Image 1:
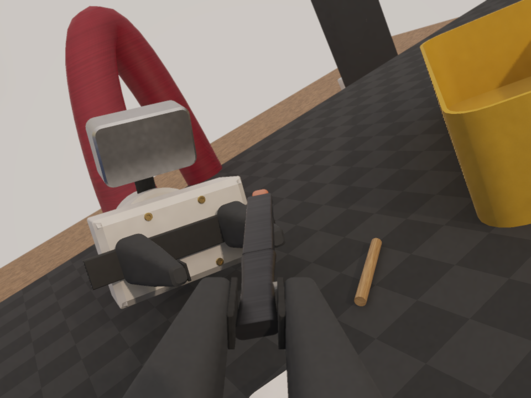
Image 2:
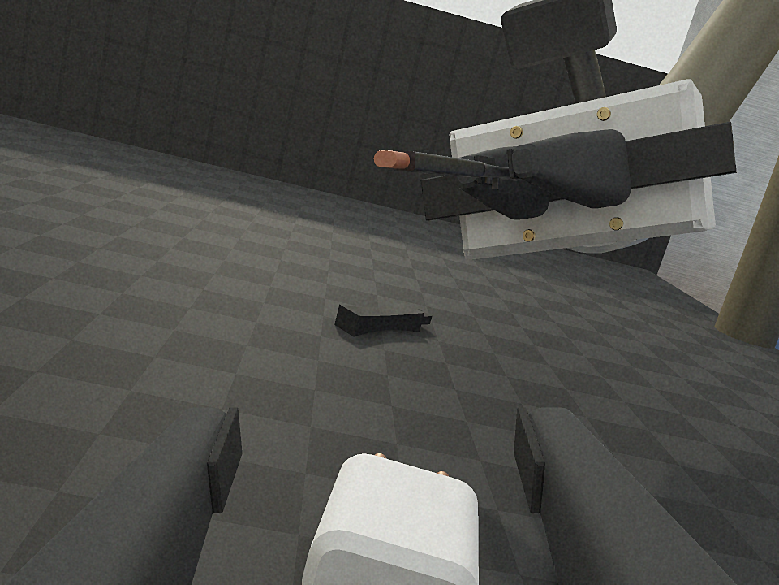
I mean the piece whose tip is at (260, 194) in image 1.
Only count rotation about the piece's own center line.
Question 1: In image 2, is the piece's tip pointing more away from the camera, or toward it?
Toward
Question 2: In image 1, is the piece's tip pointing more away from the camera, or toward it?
Away
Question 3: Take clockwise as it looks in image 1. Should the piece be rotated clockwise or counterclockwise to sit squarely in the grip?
Clockwise
